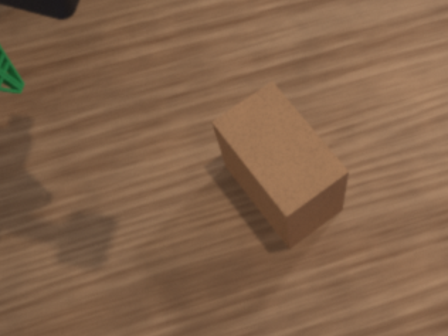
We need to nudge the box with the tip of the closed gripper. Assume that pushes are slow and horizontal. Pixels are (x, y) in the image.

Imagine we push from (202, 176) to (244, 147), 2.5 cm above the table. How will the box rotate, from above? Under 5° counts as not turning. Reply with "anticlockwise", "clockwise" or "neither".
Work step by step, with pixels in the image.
In the image, it goes mostly right.
The center of mass is at (281, 168). Projected to the push's height, it's at (282, 176).
The push's line passes above the center of mass.
Pushing right, above the center of mass, turns it clockwise.
Answer: clockwise
